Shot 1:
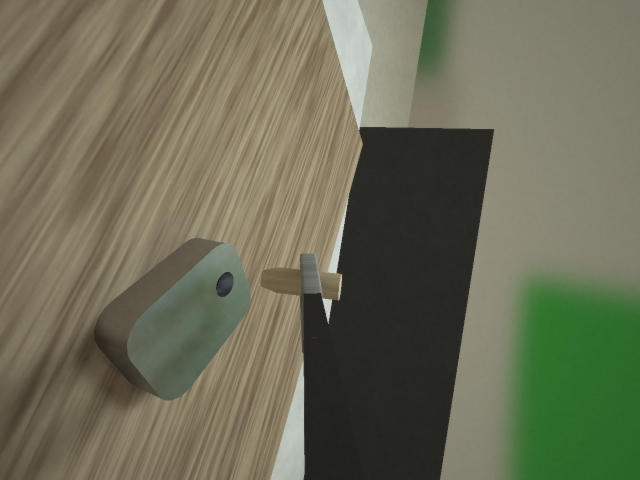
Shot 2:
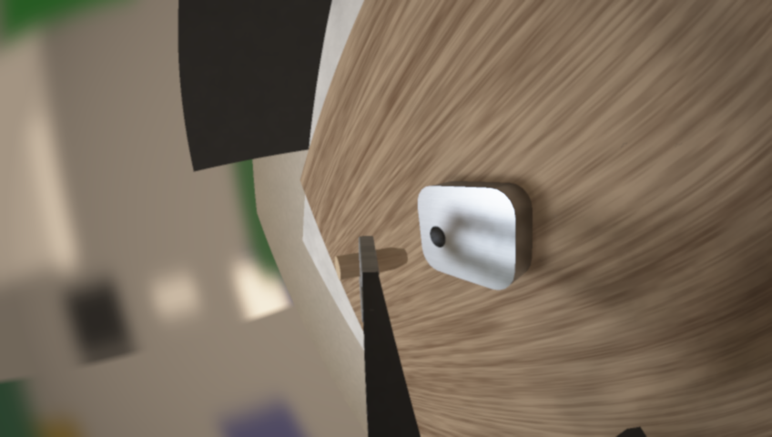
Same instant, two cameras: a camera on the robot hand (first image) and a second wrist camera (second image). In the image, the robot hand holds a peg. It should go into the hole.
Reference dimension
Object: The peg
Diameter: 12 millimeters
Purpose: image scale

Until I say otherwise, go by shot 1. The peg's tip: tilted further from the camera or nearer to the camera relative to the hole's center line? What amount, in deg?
Nearer, 12 degrees

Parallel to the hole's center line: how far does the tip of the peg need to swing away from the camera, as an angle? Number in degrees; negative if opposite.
12
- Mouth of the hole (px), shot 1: [225, 284]
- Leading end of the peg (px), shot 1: [263, 278]
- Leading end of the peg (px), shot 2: [404, 256]
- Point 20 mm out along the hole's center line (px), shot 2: [410, 247]
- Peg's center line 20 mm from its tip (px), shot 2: [368, 262]
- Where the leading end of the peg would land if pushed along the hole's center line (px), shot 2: [432, 244]
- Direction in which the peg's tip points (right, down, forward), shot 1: [-0.99, -0.09, 0.13]

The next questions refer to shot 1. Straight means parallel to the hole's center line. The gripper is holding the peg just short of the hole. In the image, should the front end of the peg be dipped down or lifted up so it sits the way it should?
up
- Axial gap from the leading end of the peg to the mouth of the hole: 21.1 mm
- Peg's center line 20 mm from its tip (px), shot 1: [305, 283]

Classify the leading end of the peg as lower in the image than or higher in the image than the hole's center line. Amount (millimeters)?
Higher, 7.2 mm
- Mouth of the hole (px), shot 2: [437, 236]
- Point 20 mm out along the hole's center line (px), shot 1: [259, 293]
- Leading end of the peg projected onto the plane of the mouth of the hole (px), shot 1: [228, 269]

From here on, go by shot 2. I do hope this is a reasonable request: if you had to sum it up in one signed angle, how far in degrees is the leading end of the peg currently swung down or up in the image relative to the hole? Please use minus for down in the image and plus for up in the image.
-10°

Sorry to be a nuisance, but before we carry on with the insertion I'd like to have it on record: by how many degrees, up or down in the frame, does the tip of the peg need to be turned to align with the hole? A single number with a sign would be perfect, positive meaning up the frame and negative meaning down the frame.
+10°
